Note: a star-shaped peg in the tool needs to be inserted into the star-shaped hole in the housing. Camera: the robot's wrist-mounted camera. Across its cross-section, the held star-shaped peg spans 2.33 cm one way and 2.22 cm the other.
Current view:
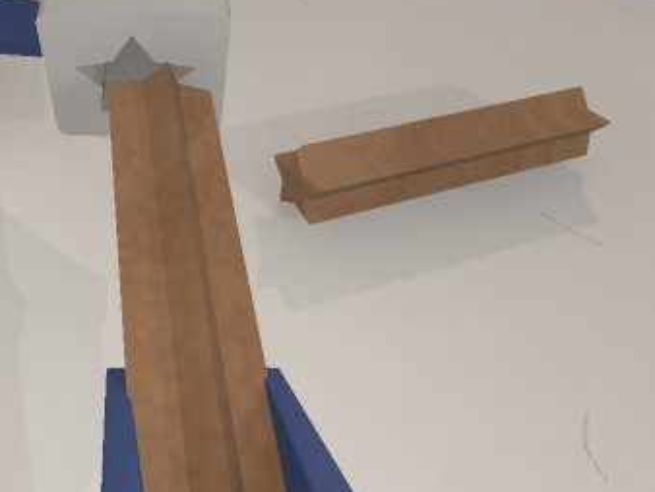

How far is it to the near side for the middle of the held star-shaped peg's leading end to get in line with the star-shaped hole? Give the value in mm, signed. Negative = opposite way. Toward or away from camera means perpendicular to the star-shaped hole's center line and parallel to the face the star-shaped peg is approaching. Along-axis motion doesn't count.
-0.1
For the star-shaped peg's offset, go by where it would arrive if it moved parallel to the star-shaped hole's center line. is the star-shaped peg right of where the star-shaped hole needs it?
yes
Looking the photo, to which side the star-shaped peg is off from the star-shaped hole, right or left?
Right
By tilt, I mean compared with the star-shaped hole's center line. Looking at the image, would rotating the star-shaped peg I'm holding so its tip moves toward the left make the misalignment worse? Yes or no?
Yes
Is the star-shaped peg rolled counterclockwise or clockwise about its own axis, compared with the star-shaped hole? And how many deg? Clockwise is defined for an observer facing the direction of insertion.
clockwise, 13 deg
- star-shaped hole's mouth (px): [134, 81]
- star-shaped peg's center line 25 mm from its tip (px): [166, 187]
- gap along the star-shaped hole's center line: 3.9 mm
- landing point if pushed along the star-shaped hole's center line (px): [155, 82]
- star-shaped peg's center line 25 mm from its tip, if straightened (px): [151, 187]
